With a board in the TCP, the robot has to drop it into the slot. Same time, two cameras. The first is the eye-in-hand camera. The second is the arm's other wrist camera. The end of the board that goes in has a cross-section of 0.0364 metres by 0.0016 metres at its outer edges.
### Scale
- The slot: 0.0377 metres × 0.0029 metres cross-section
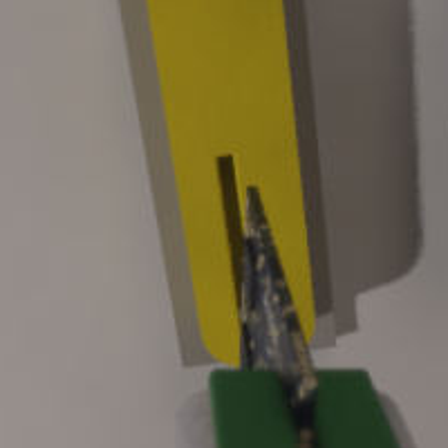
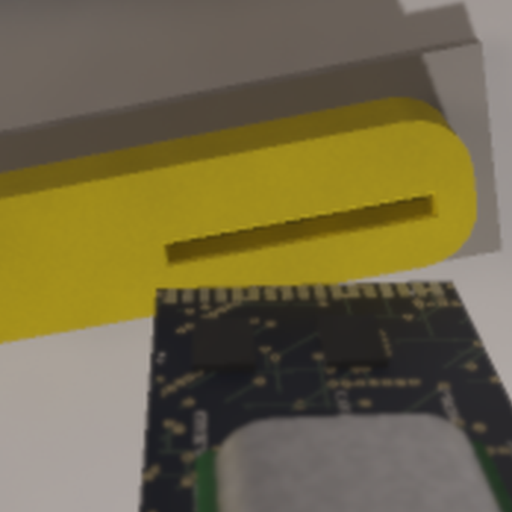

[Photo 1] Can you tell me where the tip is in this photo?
[247, 291]
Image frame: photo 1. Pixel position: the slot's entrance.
[238, 253]
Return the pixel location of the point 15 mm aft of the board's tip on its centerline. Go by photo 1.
[256, 336]
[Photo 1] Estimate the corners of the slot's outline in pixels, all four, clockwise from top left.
[216, 157], [233, 155], [258, 340], [243, 342]
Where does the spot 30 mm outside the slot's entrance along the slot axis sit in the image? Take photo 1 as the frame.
[256, 334]
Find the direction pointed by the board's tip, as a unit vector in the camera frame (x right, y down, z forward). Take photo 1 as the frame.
[0.01, -0.36, 0.93]
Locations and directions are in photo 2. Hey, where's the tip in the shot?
[303, 289]
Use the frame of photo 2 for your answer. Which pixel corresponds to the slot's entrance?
[298, 229]
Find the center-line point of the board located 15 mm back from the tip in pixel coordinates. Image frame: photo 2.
[315, 351]
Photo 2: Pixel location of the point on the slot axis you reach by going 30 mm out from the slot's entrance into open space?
[325, 334]
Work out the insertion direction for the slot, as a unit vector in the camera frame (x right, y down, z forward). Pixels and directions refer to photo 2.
[0.01, -0.39, 0.92]
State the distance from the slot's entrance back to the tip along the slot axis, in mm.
17.9
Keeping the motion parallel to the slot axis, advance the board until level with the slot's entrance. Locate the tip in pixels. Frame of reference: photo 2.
[290, 232]
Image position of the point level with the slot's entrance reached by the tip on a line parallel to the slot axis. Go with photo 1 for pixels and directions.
[237, 247]
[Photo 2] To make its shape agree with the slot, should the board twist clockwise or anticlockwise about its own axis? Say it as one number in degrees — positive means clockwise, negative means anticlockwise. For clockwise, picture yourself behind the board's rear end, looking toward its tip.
-9
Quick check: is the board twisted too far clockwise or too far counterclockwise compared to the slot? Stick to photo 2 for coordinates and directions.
clockwise
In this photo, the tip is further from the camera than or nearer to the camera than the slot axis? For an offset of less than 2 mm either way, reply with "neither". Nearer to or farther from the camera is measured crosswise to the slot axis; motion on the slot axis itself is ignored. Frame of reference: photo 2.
neither
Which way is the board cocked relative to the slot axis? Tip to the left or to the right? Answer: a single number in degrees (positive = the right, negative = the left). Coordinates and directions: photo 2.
1
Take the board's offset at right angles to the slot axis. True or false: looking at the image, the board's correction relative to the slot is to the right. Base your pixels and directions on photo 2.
True
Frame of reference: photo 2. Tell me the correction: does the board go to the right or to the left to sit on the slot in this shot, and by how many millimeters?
To the right, 1.2 millimeters
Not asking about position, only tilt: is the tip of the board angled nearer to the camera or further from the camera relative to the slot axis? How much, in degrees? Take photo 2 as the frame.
1 deg nearer
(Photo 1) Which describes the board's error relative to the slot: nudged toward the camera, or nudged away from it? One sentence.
It's nudged toward the camera.
